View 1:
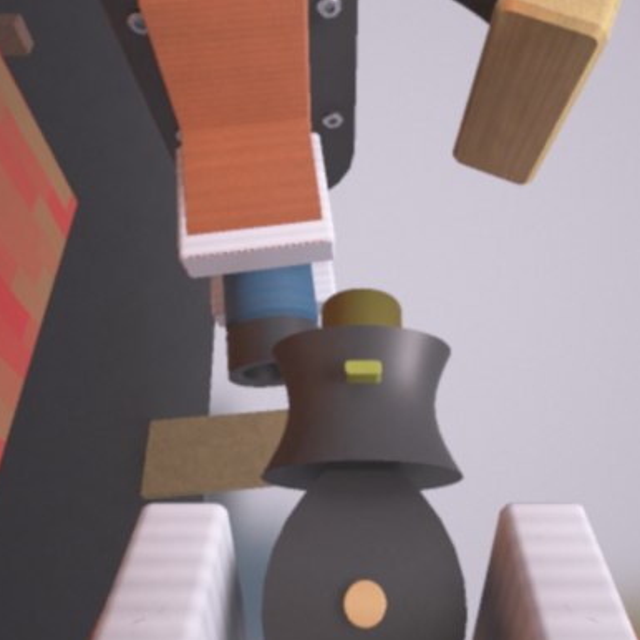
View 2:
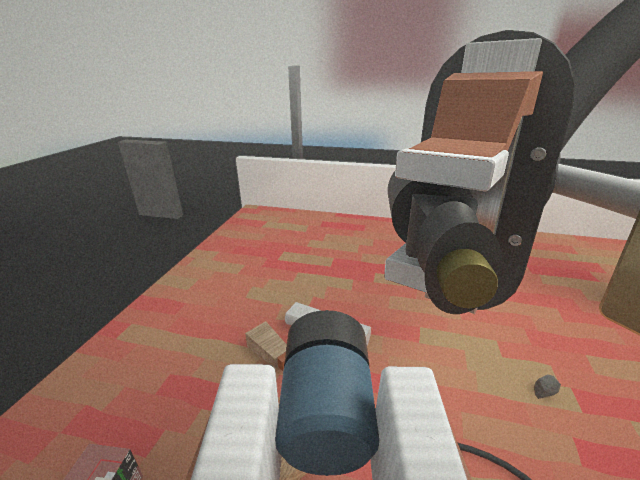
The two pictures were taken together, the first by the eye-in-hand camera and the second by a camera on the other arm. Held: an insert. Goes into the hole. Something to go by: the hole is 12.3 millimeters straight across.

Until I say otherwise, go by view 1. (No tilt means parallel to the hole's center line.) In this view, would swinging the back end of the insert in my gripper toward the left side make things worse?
Yes
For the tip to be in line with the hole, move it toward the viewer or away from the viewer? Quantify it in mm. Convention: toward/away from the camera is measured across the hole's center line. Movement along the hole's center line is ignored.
Away, 29.0 mm
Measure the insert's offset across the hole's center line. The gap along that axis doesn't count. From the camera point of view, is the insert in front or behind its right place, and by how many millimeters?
In front, 29.0 mm
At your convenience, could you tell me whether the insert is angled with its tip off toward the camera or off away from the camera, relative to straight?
Away
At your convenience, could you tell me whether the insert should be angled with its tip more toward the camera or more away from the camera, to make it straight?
Toward
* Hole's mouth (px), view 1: (277, 373)
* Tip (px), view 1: (361, 308)
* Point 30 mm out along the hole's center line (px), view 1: (294, 555)
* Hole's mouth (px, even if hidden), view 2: (326, 339)
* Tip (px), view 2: (470, 286)
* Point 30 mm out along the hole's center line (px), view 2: (326, 260)
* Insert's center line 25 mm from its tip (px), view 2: (445, 239)
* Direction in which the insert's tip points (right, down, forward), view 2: [-0.14, 0.39, -0.91]
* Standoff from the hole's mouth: 1.2 mm
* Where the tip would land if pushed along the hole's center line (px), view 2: (472, 290)
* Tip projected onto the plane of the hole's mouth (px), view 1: (360, 300)
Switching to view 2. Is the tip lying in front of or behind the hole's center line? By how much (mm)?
In front, 5.3 mm
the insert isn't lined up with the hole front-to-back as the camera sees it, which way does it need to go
back, away from the camera
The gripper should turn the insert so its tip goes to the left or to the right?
So the tip goes to the right.
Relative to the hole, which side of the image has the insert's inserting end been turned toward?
Left
